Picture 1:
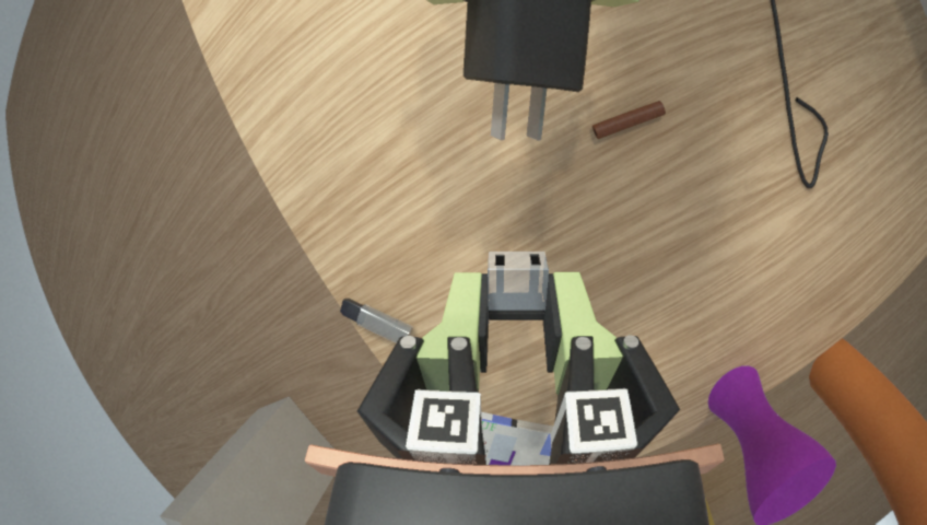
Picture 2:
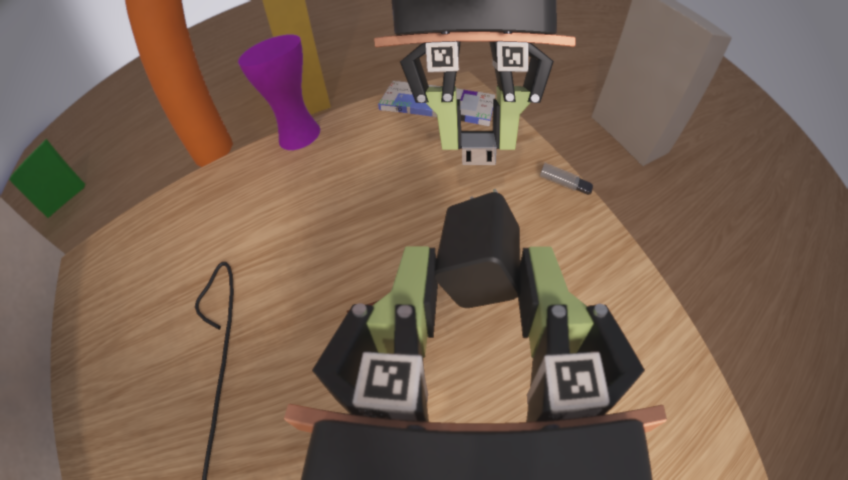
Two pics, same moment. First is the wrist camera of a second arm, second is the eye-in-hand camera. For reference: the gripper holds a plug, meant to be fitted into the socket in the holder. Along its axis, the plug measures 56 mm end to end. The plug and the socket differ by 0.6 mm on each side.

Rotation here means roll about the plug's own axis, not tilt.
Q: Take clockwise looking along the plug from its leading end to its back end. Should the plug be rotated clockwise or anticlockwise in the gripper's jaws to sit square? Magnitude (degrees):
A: anticlockwise, 28 deg
